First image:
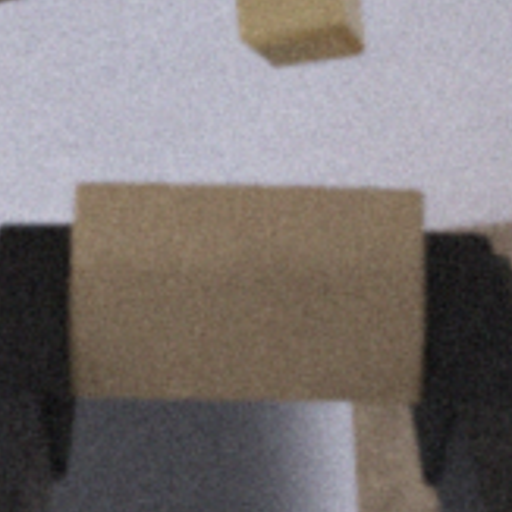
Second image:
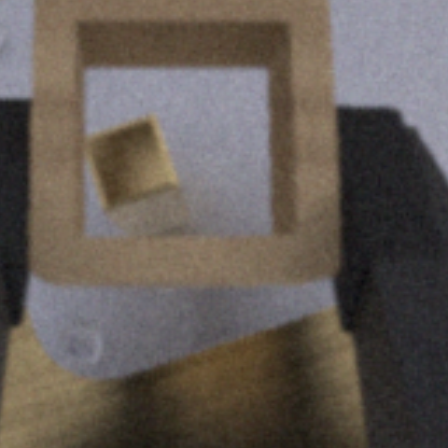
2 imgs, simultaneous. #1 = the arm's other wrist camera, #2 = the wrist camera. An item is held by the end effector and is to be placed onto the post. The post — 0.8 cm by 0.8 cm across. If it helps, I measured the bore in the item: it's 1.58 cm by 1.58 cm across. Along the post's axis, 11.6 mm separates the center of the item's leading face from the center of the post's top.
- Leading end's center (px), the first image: [246, 206]
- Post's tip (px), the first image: [305, 52]
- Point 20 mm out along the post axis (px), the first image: [328, 318]
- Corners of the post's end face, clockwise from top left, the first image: [250, 48], [340, 35], [357, 56], [275, 67]
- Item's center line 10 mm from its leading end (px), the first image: [244, 345]
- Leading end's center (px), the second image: [177, 157]
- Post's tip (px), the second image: [128, 161]
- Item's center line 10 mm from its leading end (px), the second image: [182, 134]
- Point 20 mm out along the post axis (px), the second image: [101, 116]
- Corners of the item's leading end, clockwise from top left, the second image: [50, 35], [299, 35], [308, 285], [47, 287]
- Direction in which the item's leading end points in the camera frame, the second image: [0.02, 0.14, 0.99]
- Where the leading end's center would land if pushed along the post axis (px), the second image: [183, 178]
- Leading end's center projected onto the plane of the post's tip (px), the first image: [234, 50]
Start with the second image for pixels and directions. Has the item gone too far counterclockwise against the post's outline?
No
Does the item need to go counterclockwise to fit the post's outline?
Yes
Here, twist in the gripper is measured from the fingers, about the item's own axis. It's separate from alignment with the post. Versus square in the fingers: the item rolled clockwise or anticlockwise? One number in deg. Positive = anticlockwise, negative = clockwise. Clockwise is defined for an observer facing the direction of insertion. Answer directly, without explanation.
+1
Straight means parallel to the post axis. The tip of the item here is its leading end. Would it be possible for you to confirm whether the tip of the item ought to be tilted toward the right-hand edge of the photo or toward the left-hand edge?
It ought to be tilted toward the right-hand edge.
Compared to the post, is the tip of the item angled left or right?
Left.
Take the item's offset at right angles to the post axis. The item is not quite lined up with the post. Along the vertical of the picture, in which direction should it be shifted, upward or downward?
Upward
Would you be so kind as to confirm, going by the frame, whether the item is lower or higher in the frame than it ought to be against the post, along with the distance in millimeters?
Lower, 1.8 mm
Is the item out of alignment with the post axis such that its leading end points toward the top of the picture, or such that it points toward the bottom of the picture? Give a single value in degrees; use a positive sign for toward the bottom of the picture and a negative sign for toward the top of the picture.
0
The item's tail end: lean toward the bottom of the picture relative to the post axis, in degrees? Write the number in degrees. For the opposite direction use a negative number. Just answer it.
0
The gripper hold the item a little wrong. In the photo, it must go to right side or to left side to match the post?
Left side
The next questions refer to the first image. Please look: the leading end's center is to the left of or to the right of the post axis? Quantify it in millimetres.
Left, 5.3 mm
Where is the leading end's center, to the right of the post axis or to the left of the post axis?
Left
